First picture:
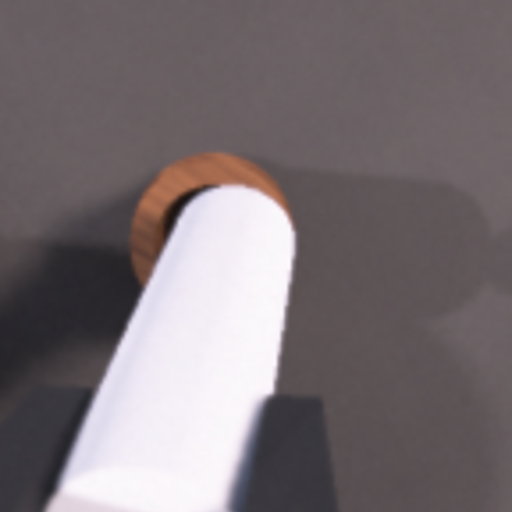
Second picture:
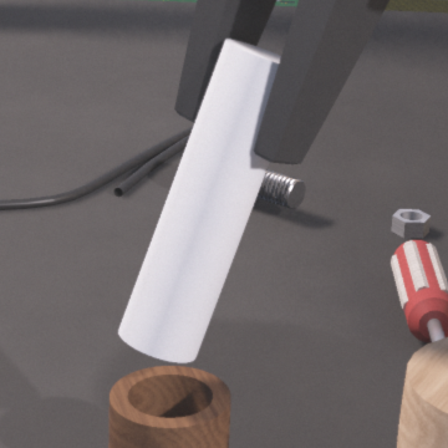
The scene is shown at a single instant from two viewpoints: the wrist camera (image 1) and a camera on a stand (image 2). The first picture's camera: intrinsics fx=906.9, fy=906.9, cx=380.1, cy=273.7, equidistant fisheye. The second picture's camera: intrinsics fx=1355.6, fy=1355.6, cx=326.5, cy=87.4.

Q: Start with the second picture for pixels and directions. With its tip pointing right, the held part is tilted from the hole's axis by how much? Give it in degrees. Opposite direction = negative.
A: -18
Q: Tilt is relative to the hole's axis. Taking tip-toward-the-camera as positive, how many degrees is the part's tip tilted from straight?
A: 8 degrees
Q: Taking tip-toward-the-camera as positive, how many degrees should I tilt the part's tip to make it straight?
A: -8 degrees
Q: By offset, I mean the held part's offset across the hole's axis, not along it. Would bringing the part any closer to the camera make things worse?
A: No
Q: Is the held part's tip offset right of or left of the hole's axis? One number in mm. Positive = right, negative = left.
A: -3.6
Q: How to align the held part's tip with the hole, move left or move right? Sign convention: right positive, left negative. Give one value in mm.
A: +3.6
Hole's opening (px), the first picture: [211, 242]
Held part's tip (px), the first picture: [234, 242]
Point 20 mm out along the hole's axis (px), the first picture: [210, 252]
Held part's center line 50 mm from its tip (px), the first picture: [186, 404]
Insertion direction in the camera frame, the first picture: [-0.17, -0.11, 0.98]
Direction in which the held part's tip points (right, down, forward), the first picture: [-0.03, -0.41, 0.91]
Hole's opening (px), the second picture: [170, 395]
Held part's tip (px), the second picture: [157, 343]
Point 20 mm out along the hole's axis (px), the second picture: [172, 322]
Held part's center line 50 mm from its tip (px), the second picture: [227, 155]
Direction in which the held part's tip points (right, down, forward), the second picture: [-0.35, 0.93, 0.11]
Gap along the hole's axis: 13.2 mm
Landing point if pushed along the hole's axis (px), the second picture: [156, 391]
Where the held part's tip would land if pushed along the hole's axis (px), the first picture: [233, 237]
